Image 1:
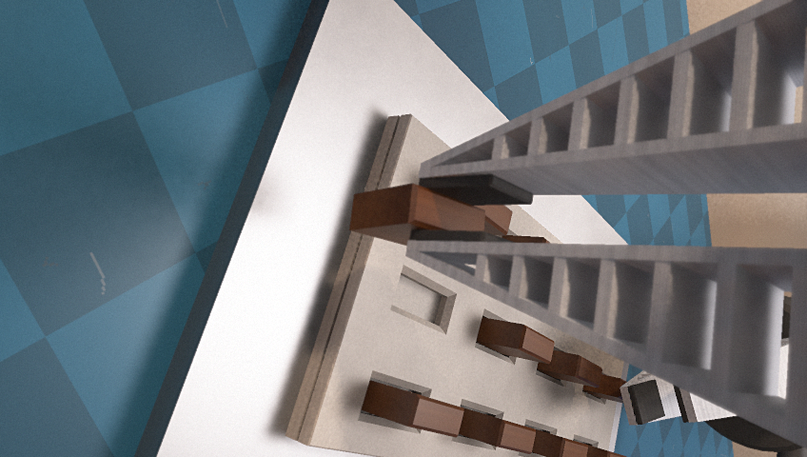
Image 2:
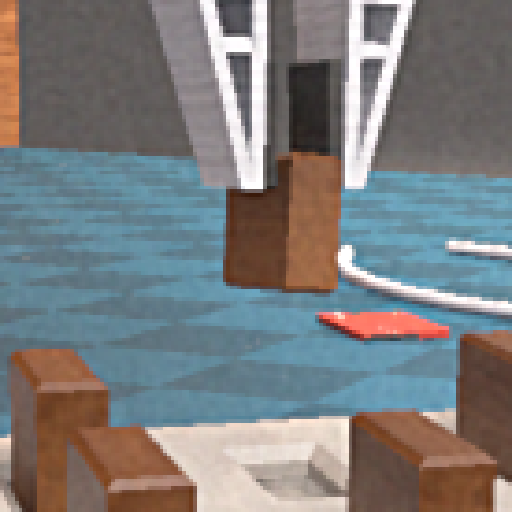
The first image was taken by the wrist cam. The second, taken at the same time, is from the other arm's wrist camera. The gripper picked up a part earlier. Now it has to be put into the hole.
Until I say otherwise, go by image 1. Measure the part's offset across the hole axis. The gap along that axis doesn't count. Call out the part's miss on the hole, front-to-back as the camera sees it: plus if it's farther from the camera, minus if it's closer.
-39.9 mm

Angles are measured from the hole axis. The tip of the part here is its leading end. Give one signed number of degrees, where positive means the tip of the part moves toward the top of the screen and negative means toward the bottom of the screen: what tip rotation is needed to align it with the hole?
6

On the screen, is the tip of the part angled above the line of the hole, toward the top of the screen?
No

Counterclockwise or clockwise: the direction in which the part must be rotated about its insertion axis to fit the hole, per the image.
clockwise

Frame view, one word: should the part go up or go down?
down

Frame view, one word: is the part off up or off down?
up

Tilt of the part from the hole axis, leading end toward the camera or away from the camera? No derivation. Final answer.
away
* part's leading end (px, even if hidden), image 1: (387, 223)
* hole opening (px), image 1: (425, 301)
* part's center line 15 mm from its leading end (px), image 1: (431, 218)
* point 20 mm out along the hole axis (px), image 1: (478, 309)
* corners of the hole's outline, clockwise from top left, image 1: (405, 273), (452, 297), (444, 327), (396, 305)
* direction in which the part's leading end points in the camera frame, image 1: [-0.69, 0.09, 0.72]
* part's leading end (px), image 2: (277, 291)
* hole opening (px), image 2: (298, 469)
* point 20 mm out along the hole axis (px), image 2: (300, 325)
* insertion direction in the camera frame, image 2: [-0.04, 0.98, 0.17]
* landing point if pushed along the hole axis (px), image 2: (276, 400)
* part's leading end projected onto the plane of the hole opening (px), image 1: (338, 221)

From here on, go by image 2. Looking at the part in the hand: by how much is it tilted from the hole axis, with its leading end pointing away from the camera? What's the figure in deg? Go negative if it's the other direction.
-8
